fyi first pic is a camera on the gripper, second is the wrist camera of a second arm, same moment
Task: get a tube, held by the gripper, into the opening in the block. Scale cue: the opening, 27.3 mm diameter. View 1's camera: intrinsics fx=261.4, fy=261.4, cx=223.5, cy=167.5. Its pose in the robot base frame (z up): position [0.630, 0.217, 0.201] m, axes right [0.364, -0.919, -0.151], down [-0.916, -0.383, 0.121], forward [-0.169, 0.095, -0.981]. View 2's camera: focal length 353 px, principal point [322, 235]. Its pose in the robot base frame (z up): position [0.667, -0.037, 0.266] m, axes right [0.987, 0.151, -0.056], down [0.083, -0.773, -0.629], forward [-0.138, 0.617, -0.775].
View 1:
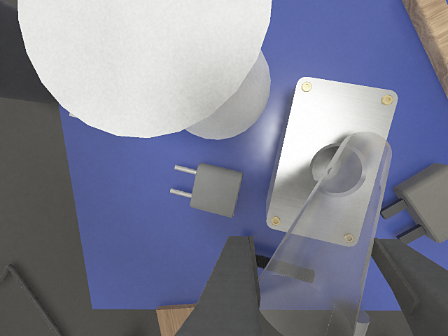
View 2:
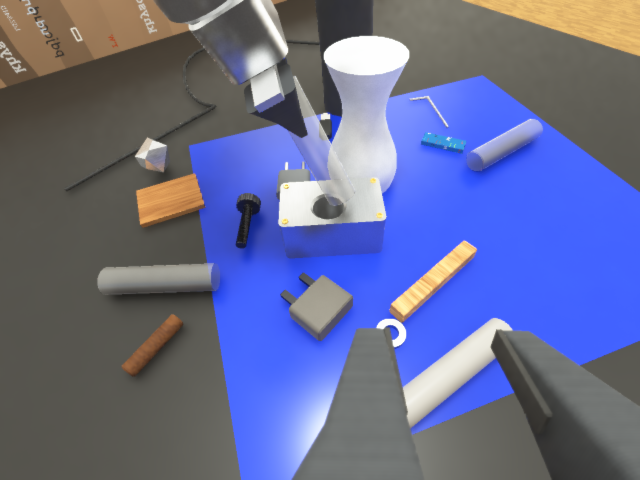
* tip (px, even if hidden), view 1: [364, 153]
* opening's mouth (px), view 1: [337, 170]
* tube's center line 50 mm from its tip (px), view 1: [342, 206]
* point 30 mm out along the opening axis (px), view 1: [355, 179]
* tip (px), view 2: [342, 198]
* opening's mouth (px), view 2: [328, 205]
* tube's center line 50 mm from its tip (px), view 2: [313, 144]
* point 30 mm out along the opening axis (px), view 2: [326, 179]
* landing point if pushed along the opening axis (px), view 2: [343, 210]
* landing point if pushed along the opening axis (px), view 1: [354, 151]

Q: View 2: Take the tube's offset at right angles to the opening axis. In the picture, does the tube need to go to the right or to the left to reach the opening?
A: It needs to go to the left.

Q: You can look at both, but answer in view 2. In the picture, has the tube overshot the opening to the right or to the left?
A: It has overshot to the right.

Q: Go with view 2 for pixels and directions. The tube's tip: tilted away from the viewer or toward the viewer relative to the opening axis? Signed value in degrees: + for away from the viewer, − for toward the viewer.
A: -22.0

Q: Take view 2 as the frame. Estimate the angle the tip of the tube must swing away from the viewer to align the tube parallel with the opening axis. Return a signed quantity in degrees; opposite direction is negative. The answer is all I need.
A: 22.0

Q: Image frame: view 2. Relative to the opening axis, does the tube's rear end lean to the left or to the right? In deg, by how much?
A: left, 25.1°

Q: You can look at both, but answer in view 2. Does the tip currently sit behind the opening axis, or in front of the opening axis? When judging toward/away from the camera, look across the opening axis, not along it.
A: in front
